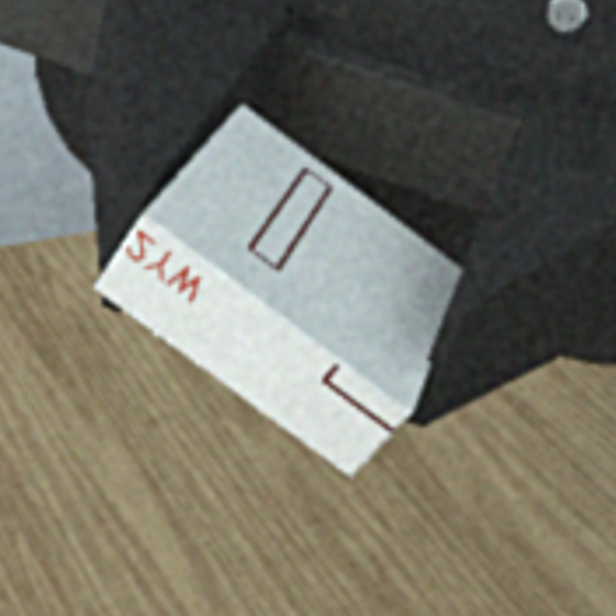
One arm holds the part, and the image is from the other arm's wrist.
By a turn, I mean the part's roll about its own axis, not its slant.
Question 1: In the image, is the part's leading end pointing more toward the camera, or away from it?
Toward
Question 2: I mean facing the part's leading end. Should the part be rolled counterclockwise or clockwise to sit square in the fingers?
Counterclockwise
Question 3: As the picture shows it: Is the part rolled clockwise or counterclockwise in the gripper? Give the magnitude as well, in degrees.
Clockwise, 19 degrees
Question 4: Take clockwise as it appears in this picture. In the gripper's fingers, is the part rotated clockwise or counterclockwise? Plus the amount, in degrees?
Clockwise, 19 degrees
